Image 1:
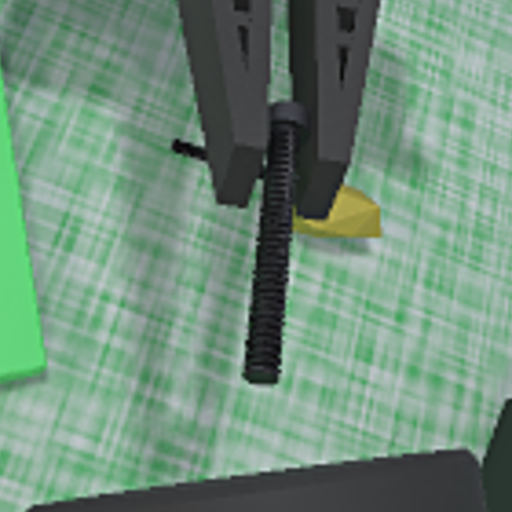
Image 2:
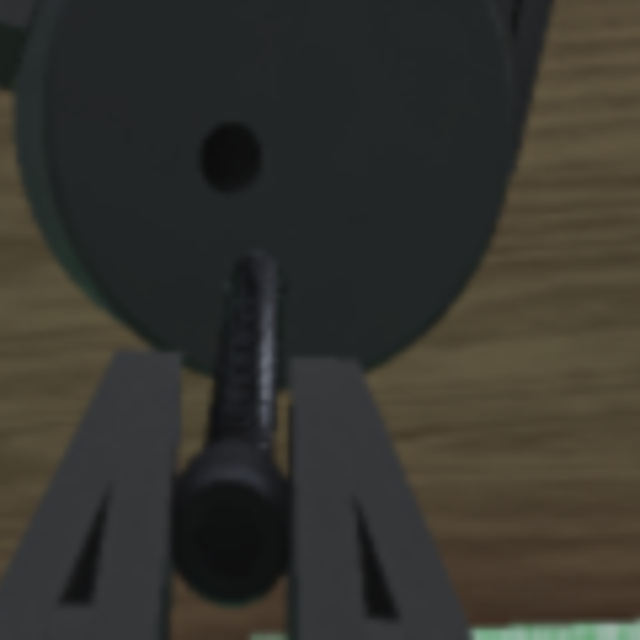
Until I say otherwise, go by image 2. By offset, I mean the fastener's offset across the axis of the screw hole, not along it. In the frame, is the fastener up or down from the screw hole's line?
It's down from the line in the frame.
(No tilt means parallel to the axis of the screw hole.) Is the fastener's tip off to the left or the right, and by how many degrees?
The right, 16°
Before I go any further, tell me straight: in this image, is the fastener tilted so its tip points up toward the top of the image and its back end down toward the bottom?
Yes
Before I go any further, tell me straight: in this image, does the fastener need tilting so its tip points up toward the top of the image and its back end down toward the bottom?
No
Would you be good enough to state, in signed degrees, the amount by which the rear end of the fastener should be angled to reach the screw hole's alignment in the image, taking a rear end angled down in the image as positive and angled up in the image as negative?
-15°
